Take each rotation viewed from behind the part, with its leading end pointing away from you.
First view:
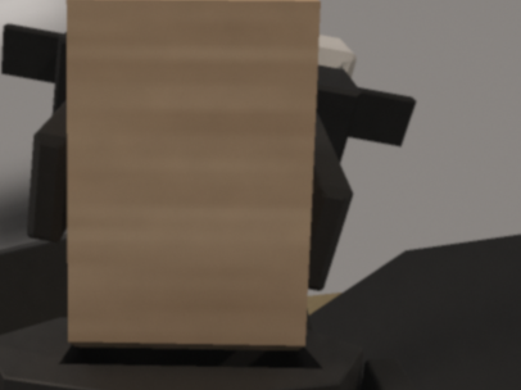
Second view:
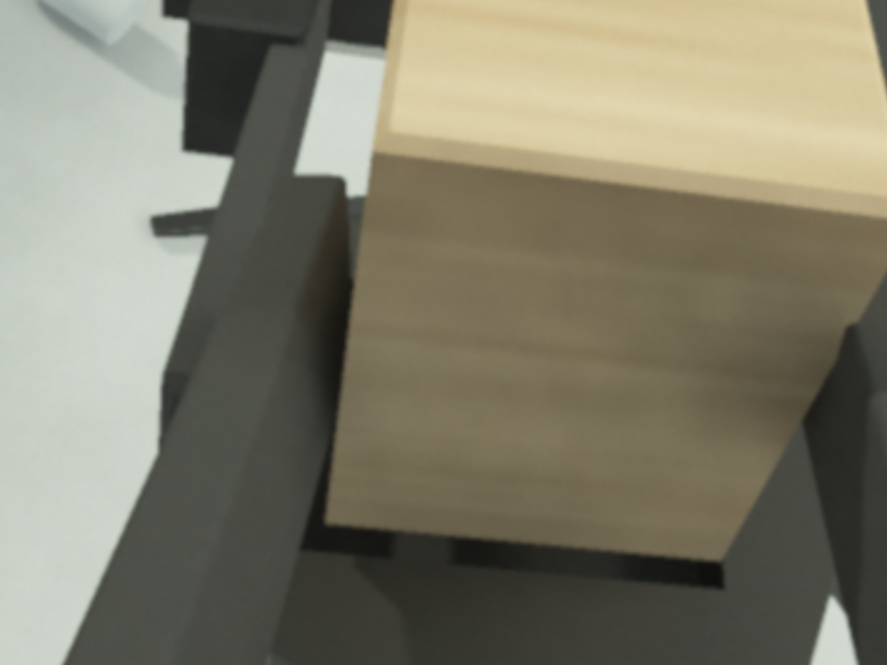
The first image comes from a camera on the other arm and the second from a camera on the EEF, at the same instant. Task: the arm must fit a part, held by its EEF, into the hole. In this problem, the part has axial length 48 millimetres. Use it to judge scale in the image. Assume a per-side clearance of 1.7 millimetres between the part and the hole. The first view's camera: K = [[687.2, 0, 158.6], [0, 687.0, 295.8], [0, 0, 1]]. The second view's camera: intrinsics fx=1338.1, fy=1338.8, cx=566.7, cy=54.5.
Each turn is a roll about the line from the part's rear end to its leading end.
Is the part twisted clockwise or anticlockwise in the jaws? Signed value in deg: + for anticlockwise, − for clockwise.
0.8
